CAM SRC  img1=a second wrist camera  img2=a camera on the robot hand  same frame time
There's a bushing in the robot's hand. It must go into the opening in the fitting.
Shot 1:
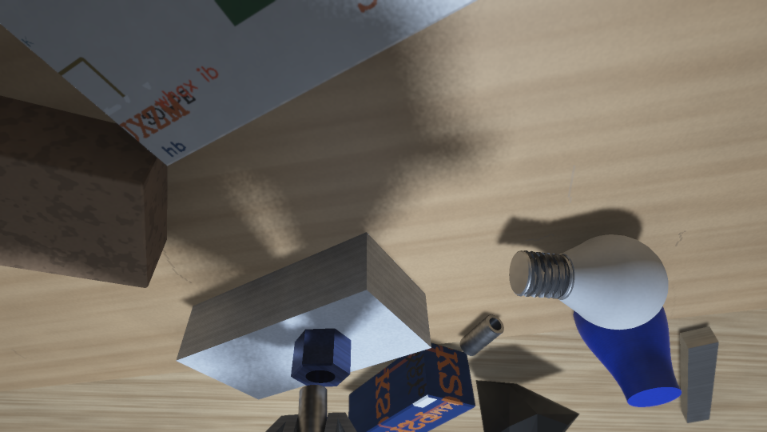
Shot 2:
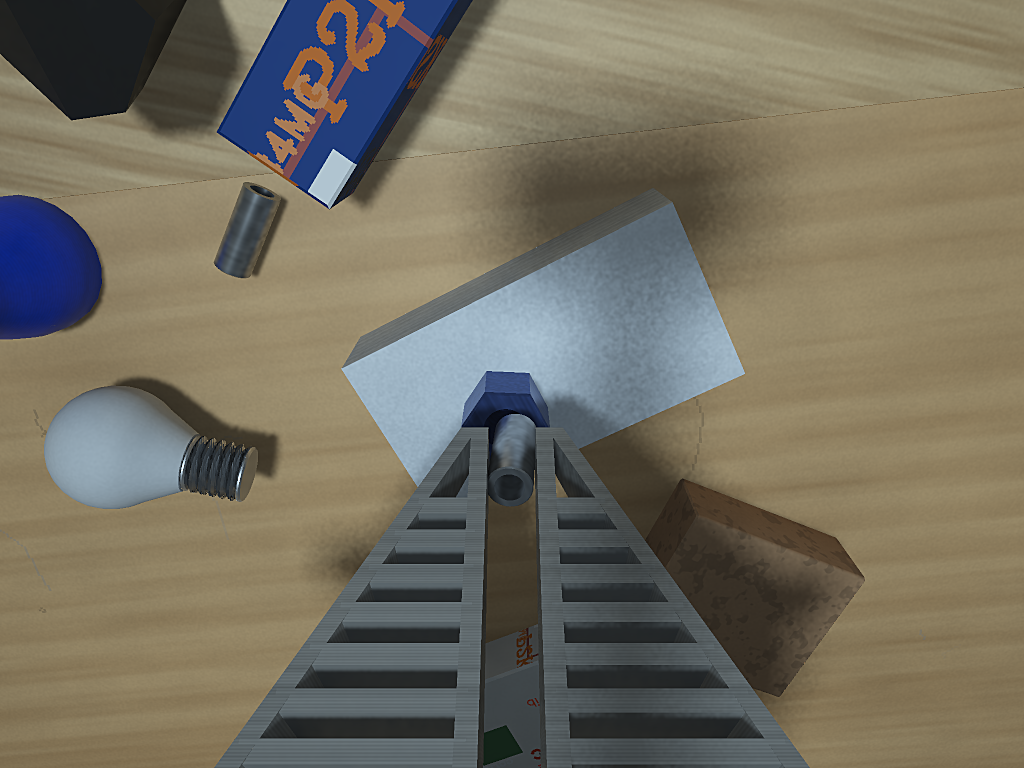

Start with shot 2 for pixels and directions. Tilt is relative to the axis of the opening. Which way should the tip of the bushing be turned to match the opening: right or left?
Left
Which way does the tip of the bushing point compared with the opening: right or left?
Right
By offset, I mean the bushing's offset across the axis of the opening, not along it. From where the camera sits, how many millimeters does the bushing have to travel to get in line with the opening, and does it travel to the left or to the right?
1.8 mm, to the left
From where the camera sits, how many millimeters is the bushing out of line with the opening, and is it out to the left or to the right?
1.8 mm, to the right
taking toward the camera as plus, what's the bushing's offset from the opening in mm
+1.1 mm
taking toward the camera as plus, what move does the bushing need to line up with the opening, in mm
-1.1 mm
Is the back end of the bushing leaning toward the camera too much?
No
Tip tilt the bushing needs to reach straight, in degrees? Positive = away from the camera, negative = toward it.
+3°
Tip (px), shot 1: x=313, y=391
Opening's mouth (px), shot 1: x=320, y=376
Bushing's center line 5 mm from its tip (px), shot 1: x=312, y=410
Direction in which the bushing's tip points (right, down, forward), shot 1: [-0.09, -0.67, 0.73]
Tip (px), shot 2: x=516, y=432
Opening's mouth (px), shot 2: x=505, y=429
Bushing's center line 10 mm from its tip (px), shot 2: x=512, y=463
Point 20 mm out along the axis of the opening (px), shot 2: x=504, y=487
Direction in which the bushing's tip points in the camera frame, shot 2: [0.06, -0.43, 0.90]
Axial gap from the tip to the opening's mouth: 3.3 mm
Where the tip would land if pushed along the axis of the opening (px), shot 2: x=516, y=424
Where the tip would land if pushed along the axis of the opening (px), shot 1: x=314, y=378
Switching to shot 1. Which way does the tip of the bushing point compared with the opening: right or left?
Left
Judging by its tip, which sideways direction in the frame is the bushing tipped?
Left
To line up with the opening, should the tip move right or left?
Right
